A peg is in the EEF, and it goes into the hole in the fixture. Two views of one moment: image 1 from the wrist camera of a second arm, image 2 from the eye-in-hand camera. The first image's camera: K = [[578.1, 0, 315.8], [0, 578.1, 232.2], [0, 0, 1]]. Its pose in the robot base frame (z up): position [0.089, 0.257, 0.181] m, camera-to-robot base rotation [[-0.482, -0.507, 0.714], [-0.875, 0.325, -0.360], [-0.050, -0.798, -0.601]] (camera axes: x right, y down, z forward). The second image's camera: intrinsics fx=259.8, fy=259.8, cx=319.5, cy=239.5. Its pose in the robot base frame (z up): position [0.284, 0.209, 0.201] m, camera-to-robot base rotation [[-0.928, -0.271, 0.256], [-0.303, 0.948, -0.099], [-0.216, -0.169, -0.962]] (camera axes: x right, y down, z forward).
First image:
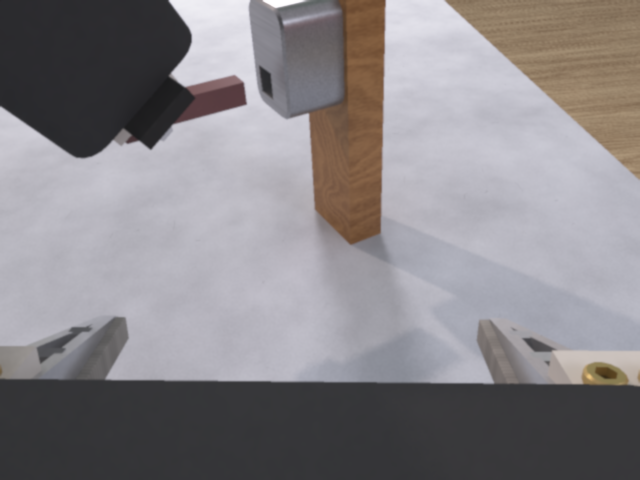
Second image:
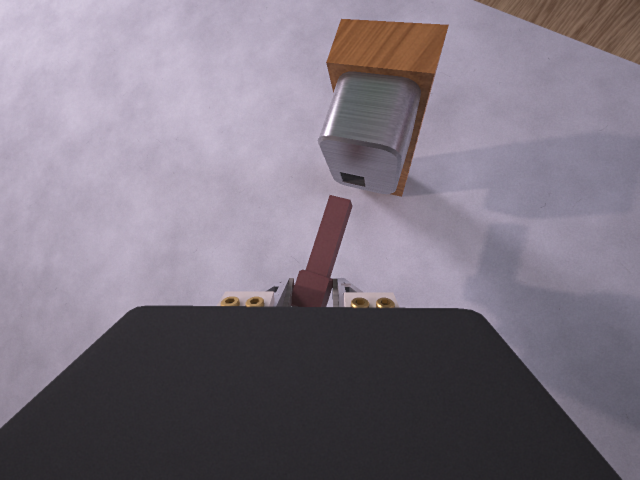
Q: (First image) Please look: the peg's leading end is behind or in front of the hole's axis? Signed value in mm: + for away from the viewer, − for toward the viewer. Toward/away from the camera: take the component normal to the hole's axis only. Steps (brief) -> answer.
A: The first image: tip at (240, 89), hole at (266, 82)
The second image: tip at (341, 200), hole at (352, 179)
Let g be the gap along the axis, d the offset away from the first image's camera, and s the offset downward in the first image
s ≈ 0.2 mm
In the first image it looks 11.1 mm out along the axis: 0.93 g + 0.36 d = 11.1
In the second image it looks -2.1 mm across the axis (right is positive): -0.81 d + 0.58 s = -2.1
Solving: g = 10.9 mm, d = 2.7 mm
Answer: 2.7
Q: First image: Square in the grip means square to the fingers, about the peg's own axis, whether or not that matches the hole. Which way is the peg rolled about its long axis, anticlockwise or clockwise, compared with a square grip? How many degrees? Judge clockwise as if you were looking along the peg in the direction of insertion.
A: anticlockwise, 12 degrees
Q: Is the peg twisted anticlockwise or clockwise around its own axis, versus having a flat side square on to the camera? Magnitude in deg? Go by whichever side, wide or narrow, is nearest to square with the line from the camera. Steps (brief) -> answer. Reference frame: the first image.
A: Across its tip, its midline runs from (239, 78) to (242, 100)
Square to the camera, that would run from (237, 77) to (244, 101)
So it's rolled about 24° clockwise
Answer: clockwise, 24 degrees
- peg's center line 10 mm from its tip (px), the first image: (218, 95)
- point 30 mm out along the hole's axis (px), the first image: (199, 99)
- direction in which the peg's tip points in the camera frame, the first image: [0.87, -0.33, 0.36]
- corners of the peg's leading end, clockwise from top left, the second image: (329, 194), (350, 199), (352, 206), (333, 201)
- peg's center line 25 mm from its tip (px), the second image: (325, 250)
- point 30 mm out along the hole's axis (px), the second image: (333, 239)
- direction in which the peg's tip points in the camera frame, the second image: [0.30, -0.95, 0.10]
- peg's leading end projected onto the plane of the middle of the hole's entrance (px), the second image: (348, 179)
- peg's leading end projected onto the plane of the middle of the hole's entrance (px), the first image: (264, 83)
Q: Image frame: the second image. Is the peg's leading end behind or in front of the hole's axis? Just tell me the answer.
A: behind
